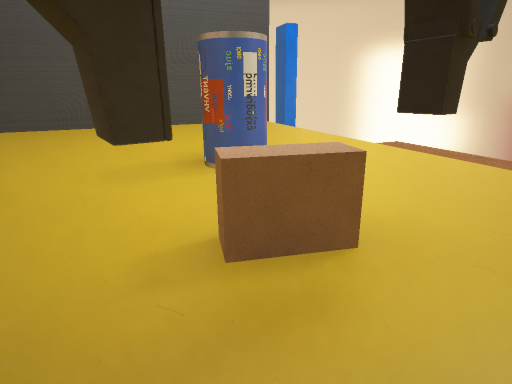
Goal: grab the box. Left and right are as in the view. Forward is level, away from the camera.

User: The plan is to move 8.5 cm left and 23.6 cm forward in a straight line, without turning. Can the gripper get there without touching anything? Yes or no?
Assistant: No
